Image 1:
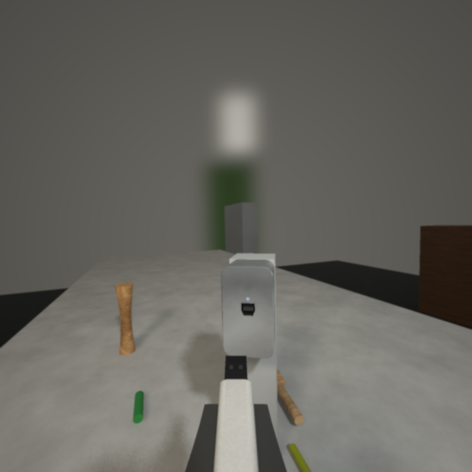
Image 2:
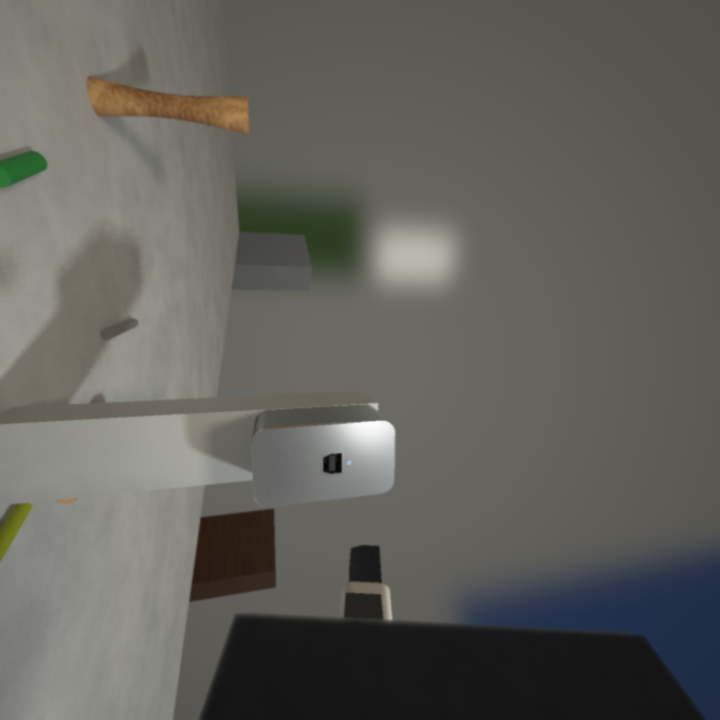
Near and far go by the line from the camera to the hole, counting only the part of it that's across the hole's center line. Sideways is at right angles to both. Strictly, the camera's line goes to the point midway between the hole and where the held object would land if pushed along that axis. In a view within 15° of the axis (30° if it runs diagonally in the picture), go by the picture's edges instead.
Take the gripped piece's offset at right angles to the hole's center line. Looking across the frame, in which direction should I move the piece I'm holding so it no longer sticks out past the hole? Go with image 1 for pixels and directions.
To the left.

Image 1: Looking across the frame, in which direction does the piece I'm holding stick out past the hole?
To the right.

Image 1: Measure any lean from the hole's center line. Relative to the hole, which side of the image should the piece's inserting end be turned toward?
Right

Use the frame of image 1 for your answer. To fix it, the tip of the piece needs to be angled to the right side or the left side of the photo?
It needs to be angled to the right side.

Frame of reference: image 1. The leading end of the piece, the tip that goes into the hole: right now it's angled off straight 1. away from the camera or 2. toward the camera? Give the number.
2

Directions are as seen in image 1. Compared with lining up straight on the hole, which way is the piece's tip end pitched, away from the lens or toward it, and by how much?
Toward the lens, 10°
